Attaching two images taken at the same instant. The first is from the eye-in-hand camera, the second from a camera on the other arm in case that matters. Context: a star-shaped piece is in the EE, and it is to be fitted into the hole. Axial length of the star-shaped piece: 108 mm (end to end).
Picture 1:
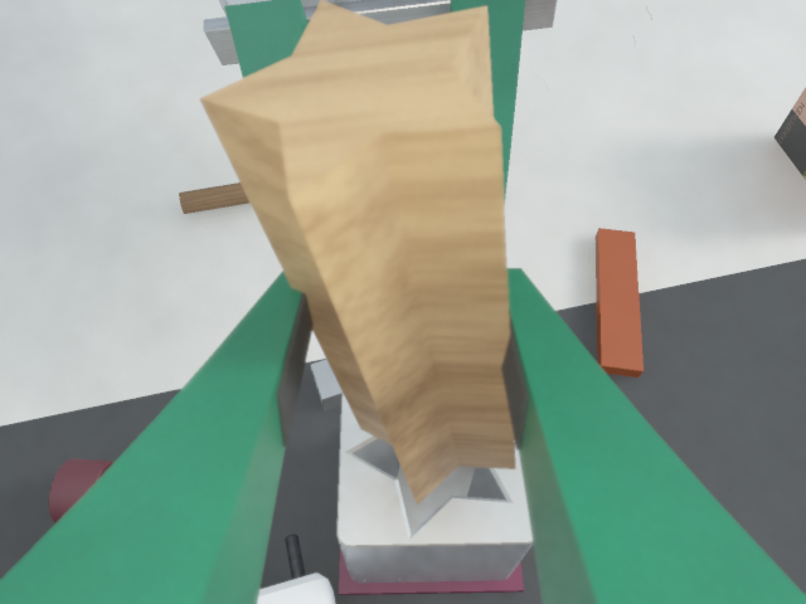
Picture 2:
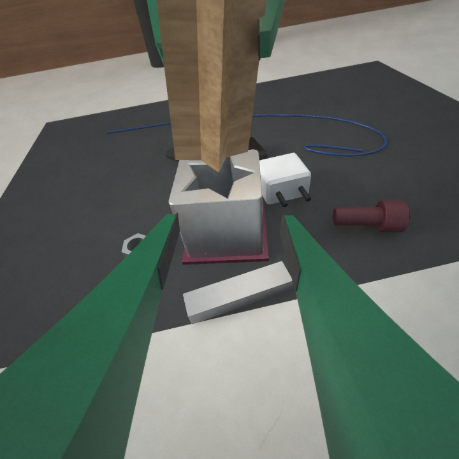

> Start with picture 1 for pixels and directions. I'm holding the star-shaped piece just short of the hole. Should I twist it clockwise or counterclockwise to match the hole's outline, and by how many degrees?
Counterclockwise, 2 degrees.
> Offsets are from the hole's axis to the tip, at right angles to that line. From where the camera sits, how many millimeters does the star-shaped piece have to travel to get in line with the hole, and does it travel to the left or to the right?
1.3 mm, to the left
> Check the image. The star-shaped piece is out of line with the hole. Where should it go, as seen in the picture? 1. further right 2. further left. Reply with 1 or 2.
2
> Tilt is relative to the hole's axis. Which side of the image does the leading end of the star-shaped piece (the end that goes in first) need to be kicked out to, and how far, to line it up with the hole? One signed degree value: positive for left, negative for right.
10°
